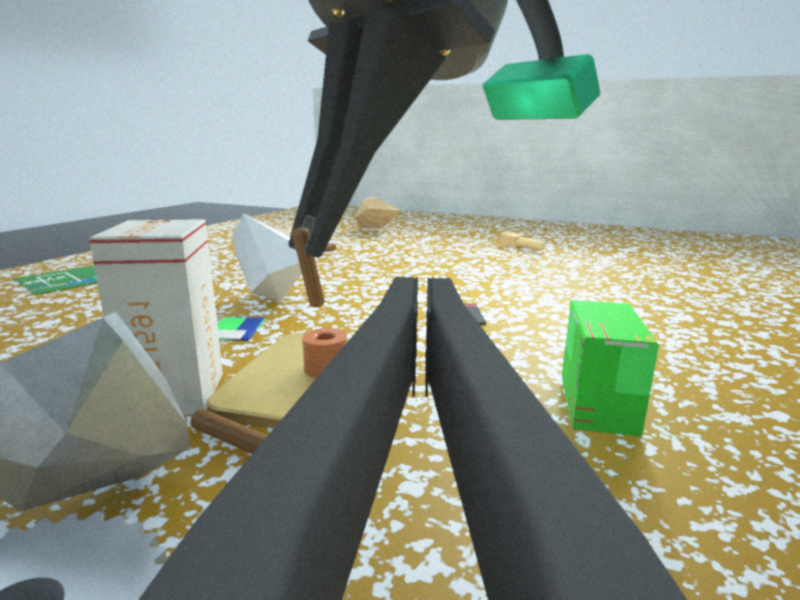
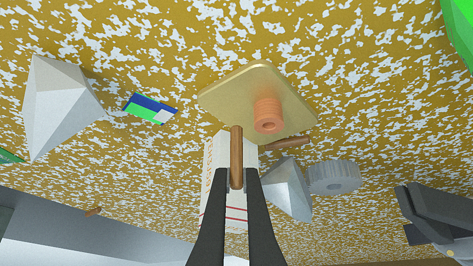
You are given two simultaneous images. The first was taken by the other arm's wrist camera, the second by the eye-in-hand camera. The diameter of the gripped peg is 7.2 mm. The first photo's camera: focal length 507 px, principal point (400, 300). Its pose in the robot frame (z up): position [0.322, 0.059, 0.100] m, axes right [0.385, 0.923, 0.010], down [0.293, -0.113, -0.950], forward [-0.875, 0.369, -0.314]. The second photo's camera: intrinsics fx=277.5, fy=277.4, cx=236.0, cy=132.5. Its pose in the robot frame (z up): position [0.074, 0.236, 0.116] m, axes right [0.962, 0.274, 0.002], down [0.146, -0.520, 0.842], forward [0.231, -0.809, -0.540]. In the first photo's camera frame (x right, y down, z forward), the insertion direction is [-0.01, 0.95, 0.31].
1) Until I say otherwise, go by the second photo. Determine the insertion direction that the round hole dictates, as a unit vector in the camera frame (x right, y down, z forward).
[0.00, -0.84, 0.54]
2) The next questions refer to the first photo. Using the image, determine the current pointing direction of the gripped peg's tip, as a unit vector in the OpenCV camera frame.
[0.15, 0.89, 0.42]
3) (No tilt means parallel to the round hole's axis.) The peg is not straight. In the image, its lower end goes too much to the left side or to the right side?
right
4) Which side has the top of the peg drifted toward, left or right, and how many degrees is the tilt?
Left, 10°
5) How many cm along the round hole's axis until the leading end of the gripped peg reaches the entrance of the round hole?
0.61 cm
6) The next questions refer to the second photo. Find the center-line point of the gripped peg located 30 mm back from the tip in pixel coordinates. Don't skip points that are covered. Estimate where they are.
(236, 178)
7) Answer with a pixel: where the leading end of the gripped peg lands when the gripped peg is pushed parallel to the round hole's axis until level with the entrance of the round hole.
(236, 118)
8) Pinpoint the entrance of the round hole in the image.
(269, 126)
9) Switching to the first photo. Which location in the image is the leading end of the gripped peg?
(317, 305)
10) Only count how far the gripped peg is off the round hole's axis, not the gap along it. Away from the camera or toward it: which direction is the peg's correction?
Toward the camera.
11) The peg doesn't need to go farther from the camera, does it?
No, it doesn't.
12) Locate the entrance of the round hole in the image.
(324, 335)
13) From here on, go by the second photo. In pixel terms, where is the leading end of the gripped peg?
(236, 126)
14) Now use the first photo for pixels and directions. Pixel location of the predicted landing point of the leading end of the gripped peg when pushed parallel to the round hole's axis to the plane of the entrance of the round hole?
(318, 318)
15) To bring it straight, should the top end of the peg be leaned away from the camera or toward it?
Lean it 6 degrees away from the camera.
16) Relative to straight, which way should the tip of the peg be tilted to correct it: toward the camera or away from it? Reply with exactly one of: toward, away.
toward
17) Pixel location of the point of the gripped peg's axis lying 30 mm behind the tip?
(302, 242)
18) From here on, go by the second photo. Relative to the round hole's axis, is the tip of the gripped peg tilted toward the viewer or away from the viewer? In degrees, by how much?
toward, 11°
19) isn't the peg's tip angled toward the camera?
yes
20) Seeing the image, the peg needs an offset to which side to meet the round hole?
The right
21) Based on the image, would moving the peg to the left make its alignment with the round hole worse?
Yes
